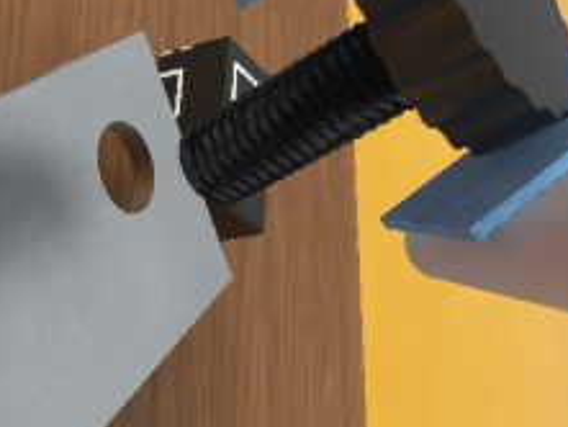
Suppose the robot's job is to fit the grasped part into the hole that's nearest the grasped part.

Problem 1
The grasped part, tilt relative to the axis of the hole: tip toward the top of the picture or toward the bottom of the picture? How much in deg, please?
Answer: Down, 15 degrees
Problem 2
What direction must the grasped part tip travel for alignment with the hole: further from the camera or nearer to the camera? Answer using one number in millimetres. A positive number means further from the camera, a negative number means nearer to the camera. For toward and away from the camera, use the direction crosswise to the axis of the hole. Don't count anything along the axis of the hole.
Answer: 0.7
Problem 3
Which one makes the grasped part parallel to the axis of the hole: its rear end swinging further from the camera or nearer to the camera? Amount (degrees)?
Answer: Further, 11 degrees
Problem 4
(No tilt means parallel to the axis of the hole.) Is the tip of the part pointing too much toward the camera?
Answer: No
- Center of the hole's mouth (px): (127, 167)
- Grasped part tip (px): (210, 167)
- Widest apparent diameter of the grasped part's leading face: 87 px
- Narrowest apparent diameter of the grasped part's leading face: 55 px
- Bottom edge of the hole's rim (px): (137, 213)
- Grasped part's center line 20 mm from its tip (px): (323, 101)
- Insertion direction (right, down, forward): [-0.90, 0.17, 0.39]
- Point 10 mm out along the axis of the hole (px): (188, 154)
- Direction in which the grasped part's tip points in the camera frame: [-0.74, 0.39, 0.55]
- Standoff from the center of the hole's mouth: 13.2 mm
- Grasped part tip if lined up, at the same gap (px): (209, 149)
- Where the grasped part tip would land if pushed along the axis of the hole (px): (128, 184)
